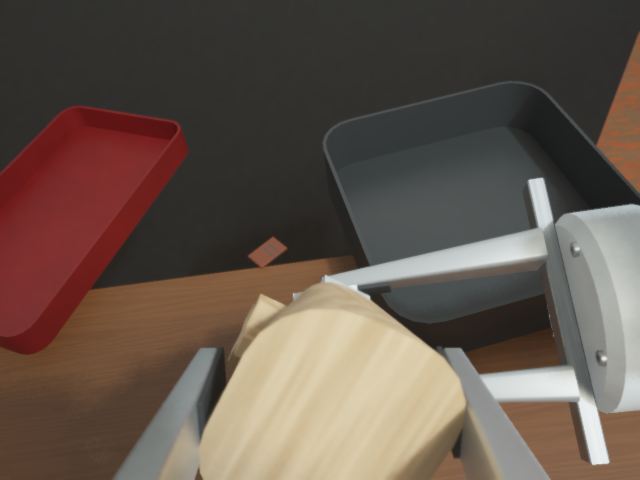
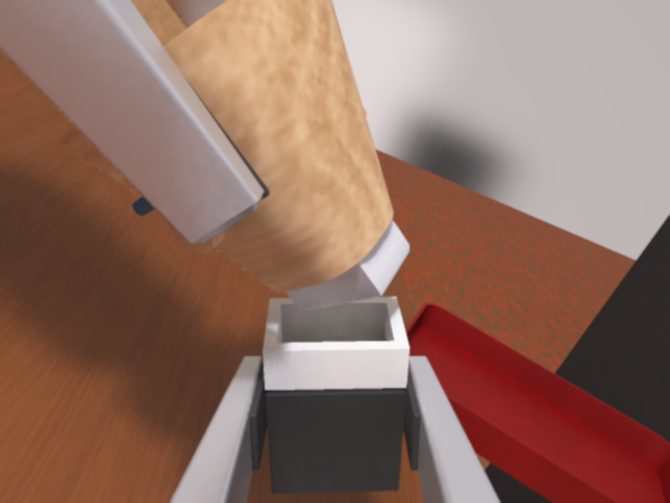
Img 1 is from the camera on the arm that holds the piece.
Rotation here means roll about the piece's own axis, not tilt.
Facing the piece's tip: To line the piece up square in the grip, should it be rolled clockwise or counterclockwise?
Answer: Clockwise

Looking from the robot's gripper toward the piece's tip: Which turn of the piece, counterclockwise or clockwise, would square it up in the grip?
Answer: Counterclockwise
